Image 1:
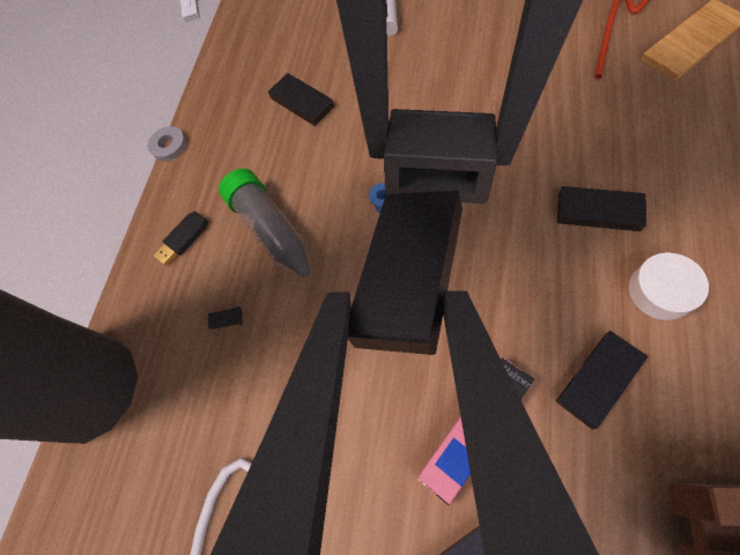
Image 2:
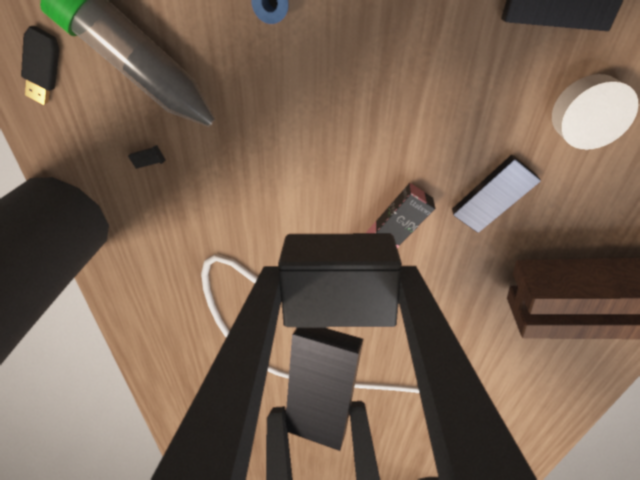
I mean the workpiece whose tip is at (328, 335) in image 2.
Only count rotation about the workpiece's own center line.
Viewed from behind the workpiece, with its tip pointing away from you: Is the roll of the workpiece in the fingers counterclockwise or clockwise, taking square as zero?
Counterclockwise
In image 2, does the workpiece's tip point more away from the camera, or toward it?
Toward
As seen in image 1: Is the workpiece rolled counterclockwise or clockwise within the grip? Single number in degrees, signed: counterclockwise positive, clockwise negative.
16
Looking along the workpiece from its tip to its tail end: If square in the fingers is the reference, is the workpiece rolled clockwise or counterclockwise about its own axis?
Clockwise
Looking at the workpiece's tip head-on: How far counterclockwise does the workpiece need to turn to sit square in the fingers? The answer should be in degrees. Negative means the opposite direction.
16
